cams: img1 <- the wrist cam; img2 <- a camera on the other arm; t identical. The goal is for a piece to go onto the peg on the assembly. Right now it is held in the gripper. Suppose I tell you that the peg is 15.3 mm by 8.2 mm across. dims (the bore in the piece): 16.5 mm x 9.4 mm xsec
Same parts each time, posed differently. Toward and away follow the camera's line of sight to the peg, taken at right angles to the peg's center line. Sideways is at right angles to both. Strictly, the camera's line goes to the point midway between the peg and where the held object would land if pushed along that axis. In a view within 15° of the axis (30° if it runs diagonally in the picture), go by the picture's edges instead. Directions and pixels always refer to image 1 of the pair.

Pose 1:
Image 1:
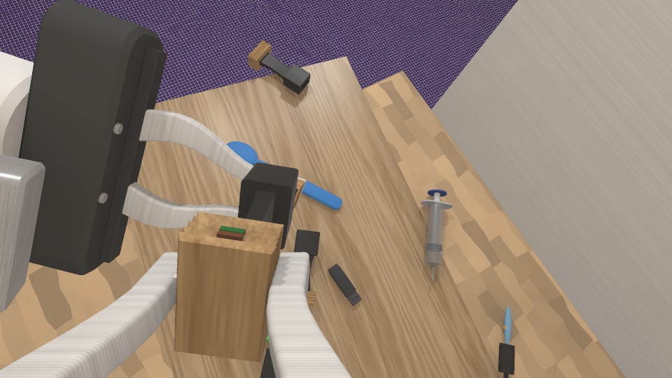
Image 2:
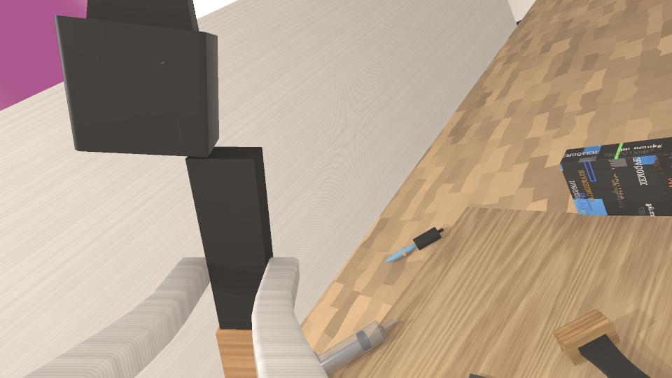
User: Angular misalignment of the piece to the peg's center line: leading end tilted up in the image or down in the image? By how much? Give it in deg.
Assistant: 7 degrees up

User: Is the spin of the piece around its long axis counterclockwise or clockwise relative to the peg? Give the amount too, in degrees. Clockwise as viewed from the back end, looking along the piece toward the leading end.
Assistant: 11 degrees counterclockwise

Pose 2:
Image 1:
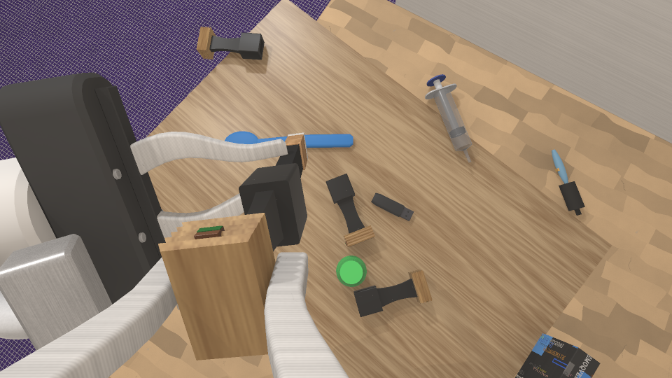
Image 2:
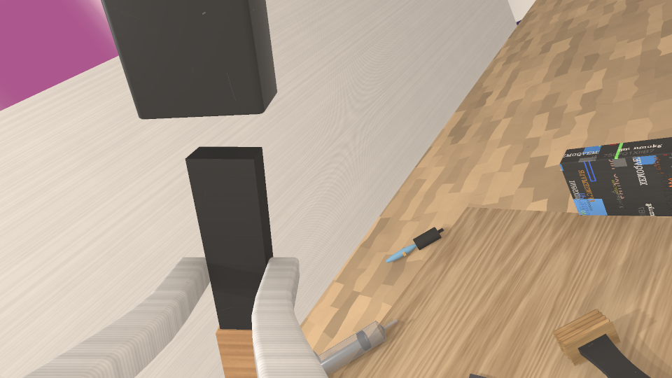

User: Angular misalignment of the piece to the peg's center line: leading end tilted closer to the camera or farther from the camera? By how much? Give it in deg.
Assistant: 1 degree farther

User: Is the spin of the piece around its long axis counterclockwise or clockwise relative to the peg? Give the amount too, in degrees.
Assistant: 1 degree counterclockwise

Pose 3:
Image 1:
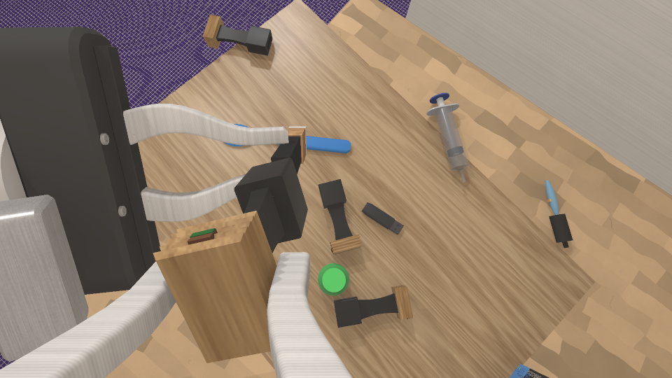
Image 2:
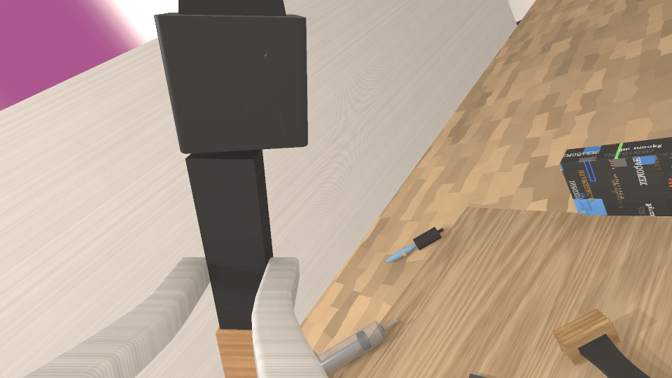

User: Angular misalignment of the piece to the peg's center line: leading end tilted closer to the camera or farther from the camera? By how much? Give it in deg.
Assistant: 2 degrees closer

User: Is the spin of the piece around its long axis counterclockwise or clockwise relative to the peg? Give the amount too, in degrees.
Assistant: 15 degrees counterclockwise

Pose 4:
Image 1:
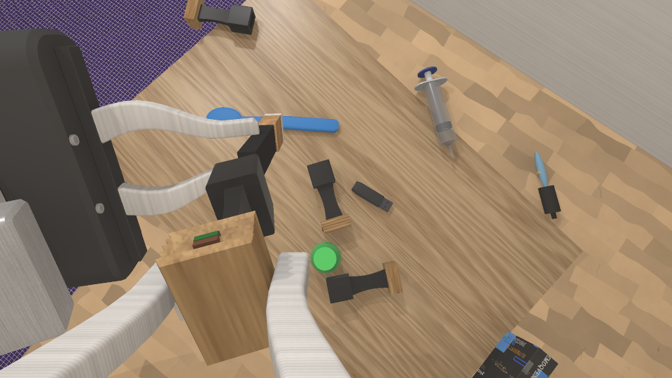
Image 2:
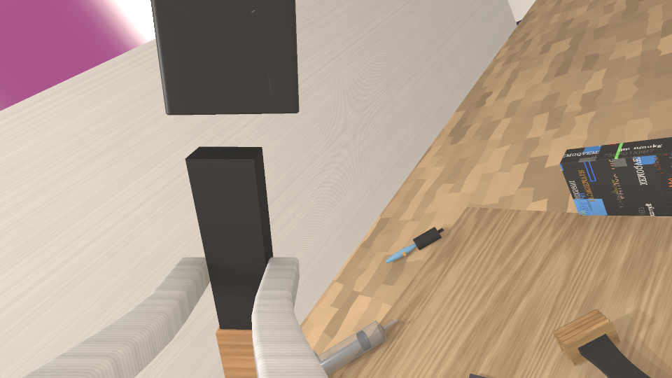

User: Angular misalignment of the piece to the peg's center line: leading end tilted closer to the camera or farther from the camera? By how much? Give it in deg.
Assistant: 6 degrees farther

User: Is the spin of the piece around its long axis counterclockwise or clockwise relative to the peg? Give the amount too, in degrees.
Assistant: 9 degrees counterclockwise

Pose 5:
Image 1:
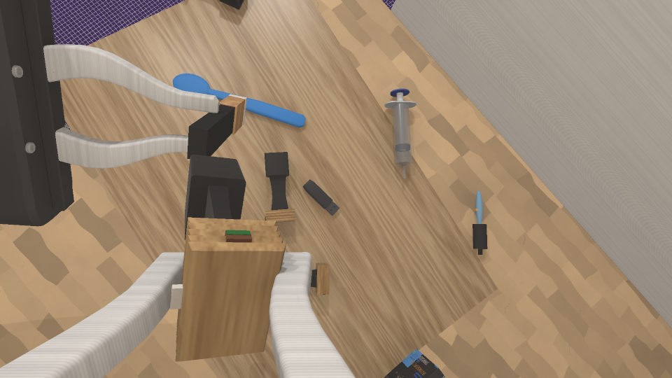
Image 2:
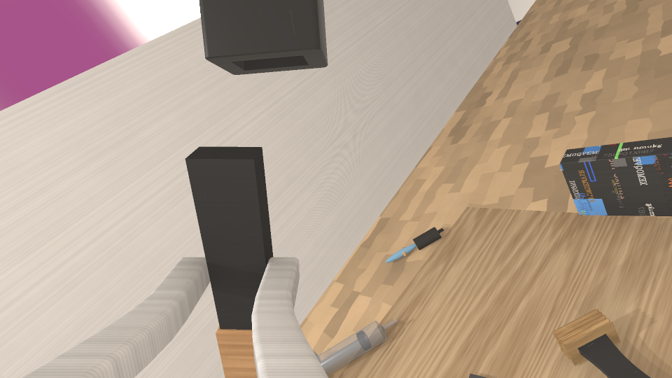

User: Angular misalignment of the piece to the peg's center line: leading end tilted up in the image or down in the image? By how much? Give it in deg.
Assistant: 0 degrees

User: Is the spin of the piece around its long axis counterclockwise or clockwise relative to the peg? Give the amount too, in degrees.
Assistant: 1 degree clockwise

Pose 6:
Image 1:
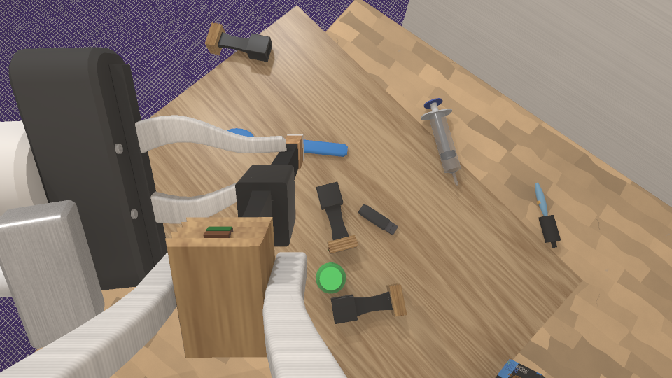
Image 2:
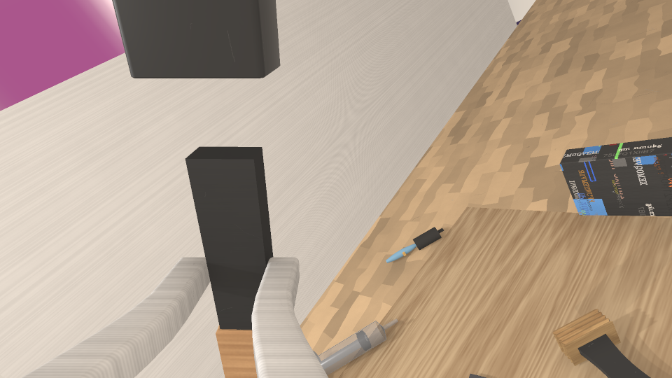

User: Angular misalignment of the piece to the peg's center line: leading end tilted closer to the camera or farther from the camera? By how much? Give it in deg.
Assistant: 0 degrees

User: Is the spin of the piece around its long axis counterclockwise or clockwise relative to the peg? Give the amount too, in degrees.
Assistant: 0 degrees
